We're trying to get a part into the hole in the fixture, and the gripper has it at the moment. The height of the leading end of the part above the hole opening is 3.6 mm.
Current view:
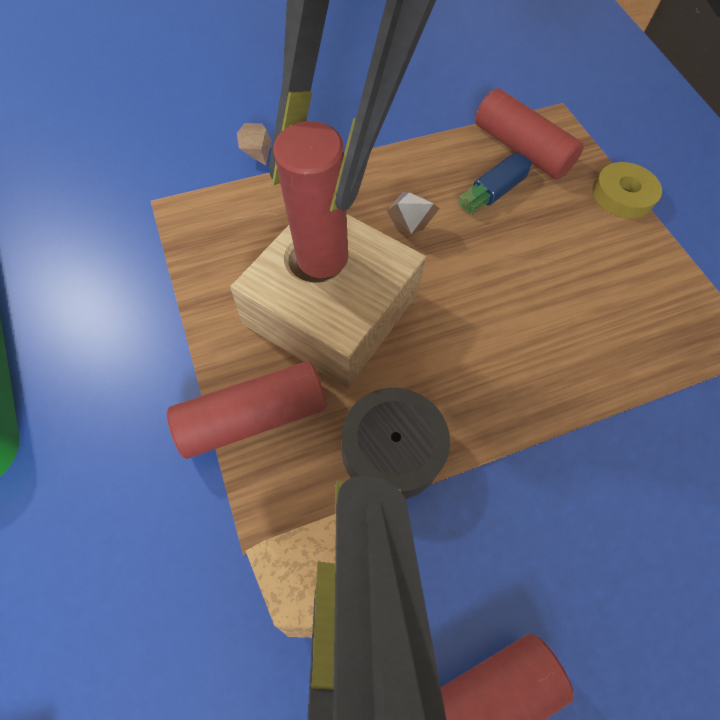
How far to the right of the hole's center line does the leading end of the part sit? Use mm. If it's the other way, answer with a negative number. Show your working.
Tip at (322, 257), hole at (314, 257)
Gap along the axis ≈ 3.6 mm
Pushed straight in, it lands at (322, 262)
Its miss has a component of 7.9 px to the right
Scale that way ≈ 2.11 px/mm
Offset = 7.9 / 2.11 = 3.7 mm
So: 3.7
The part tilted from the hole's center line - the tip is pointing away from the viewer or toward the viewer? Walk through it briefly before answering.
Tip at (322, 257)
50 mm back along its center line: (312, 179)
If it were straight, that would be at (319, 172)
The difference has a component of 6.3 px toward the viewer
At about 1.93 px/mm, that's 6.3 / 1.93 = 3.3 mm
Its back end leans asin(3.3 / 50) = 4° that way, so its tip points away from the viewer
So: Away
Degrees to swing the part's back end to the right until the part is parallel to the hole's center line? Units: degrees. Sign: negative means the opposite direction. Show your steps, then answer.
Tip at (322, 257)
50 mm back along its center line: (312, 179)
If it were straight, that would be at (319, 172)
The difference has a component of 7.2 px to the left
At about 2.66 px/mm, that's 7.2 / 2.66 = 2.7 mm
Its back end leans asin(2.7 / 50) = 3° that way, so its tip points to the right
So: 3
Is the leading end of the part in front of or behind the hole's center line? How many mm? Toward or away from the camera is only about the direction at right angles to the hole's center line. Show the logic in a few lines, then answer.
Tip at (322, 257), hole at (314, 257)
Gap along the axis ≈ 3.6 mm
Pushed straight in, it lands at (322, 262)
Its miss has a component of 4.3 px toward the viewer
Scale that way ≈ 1.69 px/mm
Offset = 4.3 / 1.69 = 2.5 mm
So: 2.5 mm in front
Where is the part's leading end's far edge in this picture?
(321, 237)
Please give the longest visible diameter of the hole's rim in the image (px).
53
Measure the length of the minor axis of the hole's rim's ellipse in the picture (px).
42
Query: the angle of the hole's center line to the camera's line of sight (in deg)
39
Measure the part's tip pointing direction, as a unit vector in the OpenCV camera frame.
[0.02, 0.38, 0.92]
